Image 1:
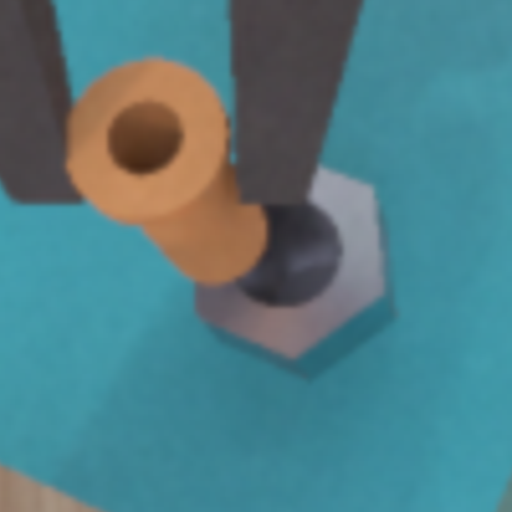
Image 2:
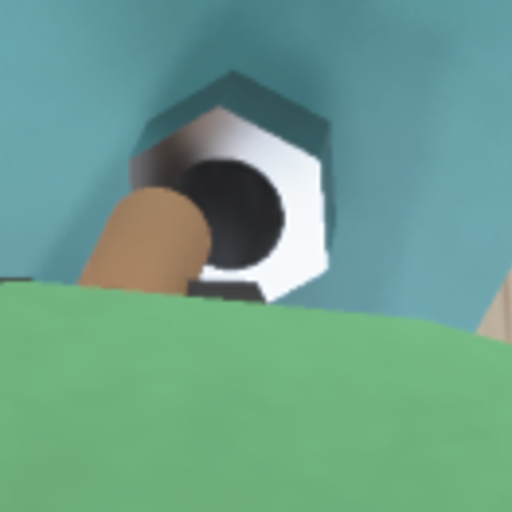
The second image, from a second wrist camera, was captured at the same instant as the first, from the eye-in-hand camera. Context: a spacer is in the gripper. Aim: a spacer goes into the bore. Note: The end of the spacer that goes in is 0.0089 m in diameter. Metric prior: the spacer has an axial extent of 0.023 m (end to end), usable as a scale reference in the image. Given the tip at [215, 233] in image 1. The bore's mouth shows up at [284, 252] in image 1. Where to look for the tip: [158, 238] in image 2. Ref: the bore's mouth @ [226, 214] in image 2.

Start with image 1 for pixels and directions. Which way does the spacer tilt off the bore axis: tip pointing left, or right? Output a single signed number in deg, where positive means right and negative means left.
0.0
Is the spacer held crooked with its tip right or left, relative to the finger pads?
right
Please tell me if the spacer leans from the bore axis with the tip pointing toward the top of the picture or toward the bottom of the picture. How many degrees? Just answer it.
0.3° up
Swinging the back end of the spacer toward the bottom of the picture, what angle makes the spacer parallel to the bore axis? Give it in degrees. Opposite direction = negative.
-0.3
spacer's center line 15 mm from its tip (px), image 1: [173, 176]
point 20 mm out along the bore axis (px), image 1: [239, 178]
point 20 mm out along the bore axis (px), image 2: [189, 320]
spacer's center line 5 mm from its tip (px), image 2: [147, 264]
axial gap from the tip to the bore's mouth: 6.2 mm
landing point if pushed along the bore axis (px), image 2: [170, 208]
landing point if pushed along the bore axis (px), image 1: [230, 254]
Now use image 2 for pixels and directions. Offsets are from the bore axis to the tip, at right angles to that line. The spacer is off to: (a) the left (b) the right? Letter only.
a
